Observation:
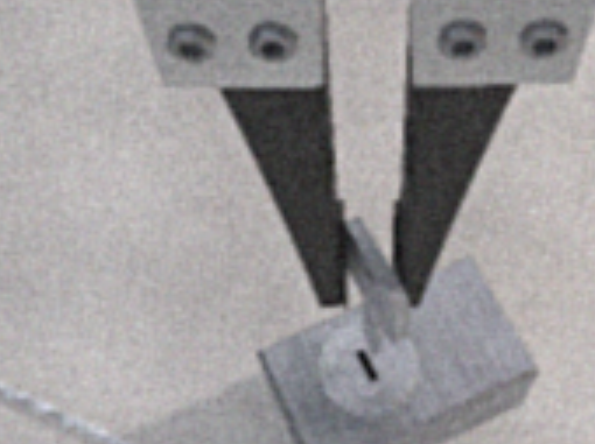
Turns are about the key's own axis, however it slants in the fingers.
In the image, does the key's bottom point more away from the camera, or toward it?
away
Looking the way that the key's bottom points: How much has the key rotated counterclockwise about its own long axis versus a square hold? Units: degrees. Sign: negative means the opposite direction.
+27
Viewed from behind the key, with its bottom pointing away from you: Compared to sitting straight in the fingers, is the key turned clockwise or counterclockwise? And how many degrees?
27 degrees counterclockwise
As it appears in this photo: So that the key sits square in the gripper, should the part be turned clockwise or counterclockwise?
clockwise
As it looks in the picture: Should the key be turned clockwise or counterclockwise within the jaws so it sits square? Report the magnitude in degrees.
27 degrees clockwise
